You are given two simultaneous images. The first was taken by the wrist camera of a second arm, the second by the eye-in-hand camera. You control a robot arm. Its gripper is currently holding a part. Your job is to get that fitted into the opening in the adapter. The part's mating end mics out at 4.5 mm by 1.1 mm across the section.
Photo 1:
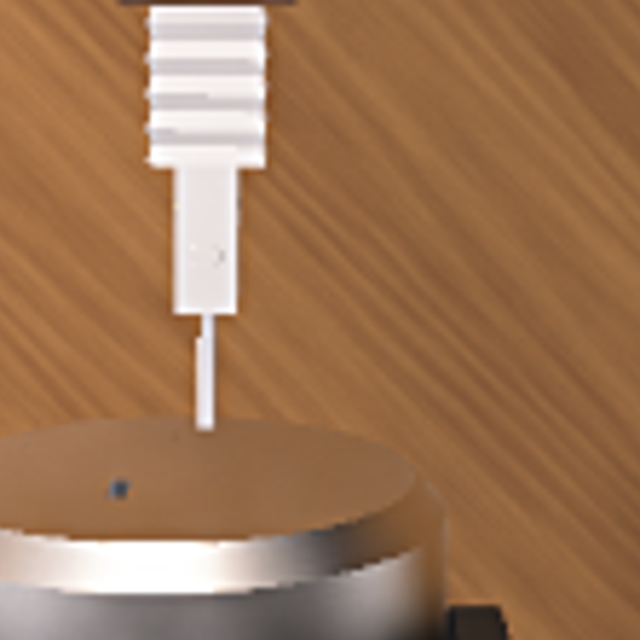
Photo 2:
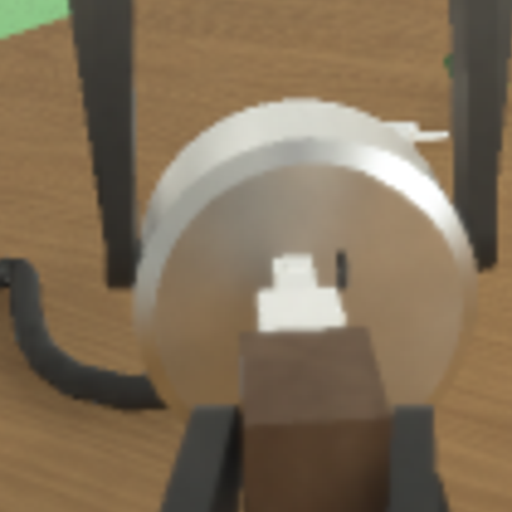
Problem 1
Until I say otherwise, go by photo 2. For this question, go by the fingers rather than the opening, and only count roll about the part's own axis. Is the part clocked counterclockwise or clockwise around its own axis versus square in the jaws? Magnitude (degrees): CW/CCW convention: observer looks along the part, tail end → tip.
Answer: Hard to tell from this view: somewhere between 10.0° clockwise and 23.0° counterclockwise. I'd look again from closer, or from another side.
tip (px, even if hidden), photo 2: (288, 287)
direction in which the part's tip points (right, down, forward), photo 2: [-0.14, -0.16, 0.98]
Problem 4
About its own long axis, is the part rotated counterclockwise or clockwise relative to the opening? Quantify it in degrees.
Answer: Hard to tell from this view: probably between 16.0° clockwise and 16.0° counterclockwise. I'd look again from closer, or from another side.
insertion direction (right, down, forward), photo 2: [-0.15, -0.15, 0.98]
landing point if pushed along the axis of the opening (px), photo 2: (285, 273)
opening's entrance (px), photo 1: (118, 489)
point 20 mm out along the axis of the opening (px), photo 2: (358, 332)
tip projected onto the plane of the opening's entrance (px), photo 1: (208, 490)
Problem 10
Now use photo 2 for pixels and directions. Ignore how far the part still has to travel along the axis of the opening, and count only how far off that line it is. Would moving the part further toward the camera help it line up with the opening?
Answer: No
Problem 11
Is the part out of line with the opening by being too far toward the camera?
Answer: Yes
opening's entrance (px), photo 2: (341, 271)
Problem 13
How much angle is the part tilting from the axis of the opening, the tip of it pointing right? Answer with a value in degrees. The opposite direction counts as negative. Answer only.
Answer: 0.5
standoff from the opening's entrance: 5.1 mm
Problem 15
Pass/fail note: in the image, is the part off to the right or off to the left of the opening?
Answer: Off to the left
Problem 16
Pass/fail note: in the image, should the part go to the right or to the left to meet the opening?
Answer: To the right
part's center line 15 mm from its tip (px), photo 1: (209, 217)
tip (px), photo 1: (208, 421)
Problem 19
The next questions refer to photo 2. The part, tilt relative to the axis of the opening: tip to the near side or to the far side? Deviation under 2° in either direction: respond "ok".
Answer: ok
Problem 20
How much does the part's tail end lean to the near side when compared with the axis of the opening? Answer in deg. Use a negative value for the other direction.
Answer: 0.0
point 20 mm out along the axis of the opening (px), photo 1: (116, 218)
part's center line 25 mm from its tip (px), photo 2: (300, 373)
